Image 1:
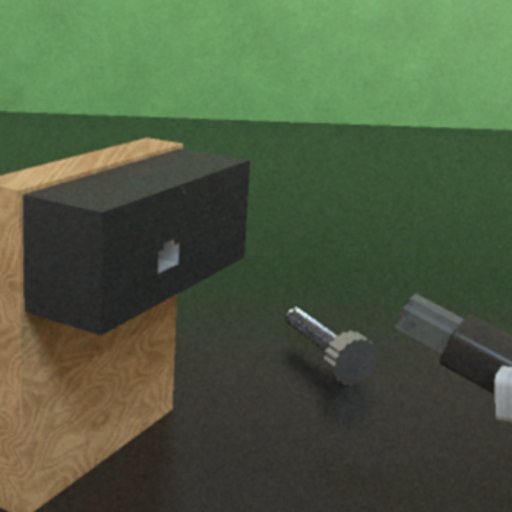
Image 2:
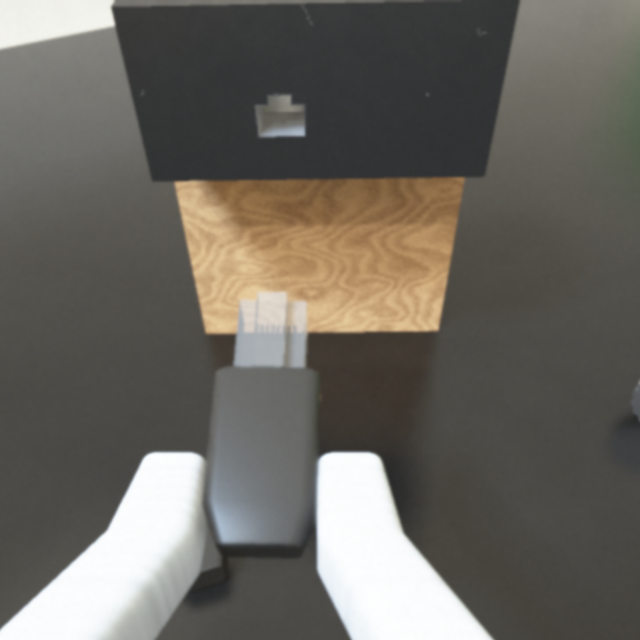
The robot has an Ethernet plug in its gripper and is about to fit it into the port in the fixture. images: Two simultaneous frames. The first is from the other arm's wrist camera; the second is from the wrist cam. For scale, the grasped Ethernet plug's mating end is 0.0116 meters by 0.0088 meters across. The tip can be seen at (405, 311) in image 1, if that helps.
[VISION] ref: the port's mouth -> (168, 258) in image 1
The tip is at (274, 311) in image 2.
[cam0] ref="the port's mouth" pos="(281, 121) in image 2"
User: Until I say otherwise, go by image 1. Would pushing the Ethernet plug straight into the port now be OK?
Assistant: Not yet. Tilt the Ethernet plug's rear end 15° toward the top of the picture and 5° to the near side, pivoting on its tip. Move the Ethernet plug 1.2 mm toward the bottom of the picture and 1.8 mm to the near side. Then guide it straight in.
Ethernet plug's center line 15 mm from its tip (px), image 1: (453, 338)
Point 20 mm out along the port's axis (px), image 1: (220, 270)
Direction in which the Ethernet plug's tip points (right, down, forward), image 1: [-0.77, -0.44, 0.45]
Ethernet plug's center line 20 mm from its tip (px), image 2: (268, 410)
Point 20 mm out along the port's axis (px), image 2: (277, 157)
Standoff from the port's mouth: 80.0 mm
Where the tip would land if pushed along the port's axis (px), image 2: (289, 118)
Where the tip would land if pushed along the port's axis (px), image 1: (172, 255)
